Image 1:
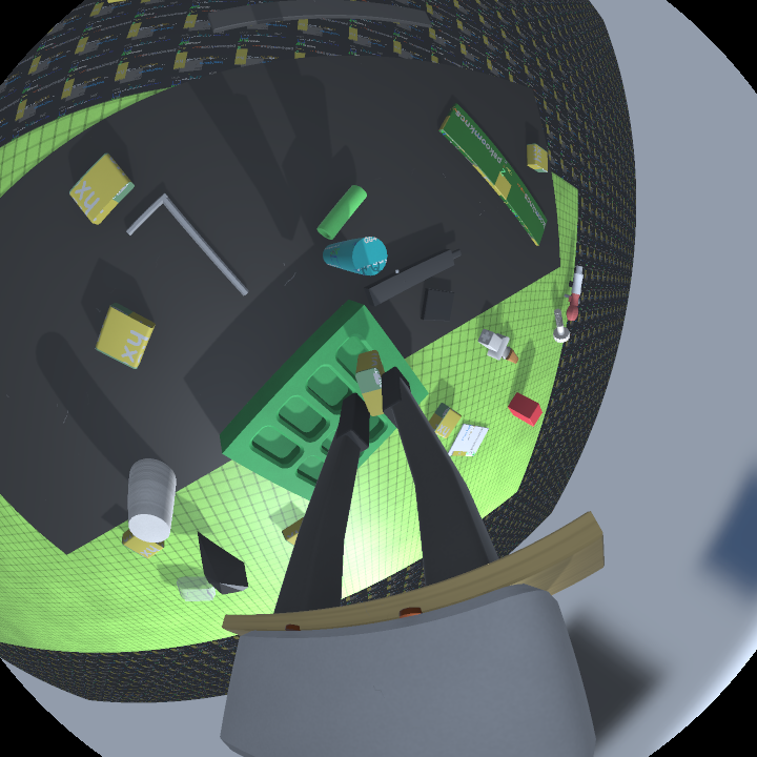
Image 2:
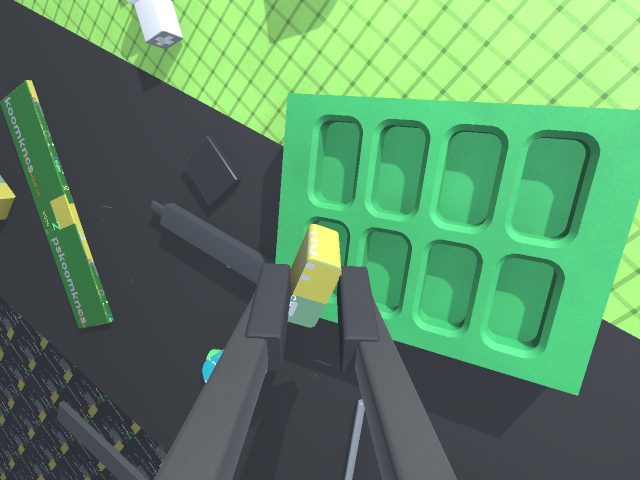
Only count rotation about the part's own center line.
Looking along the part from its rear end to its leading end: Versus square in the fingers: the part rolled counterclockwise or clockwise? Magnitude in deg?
19° clockwise
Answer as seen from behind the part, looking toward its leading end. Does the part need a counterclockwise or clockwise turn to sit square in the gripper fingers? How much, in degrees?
19° counterclockwise
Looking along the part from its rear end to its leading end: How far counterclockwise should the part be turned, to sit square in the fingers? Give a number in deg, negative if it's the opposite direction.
19
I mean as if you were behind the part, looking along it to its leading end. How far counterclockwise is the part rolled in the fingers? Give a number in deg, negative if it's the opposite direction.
-19
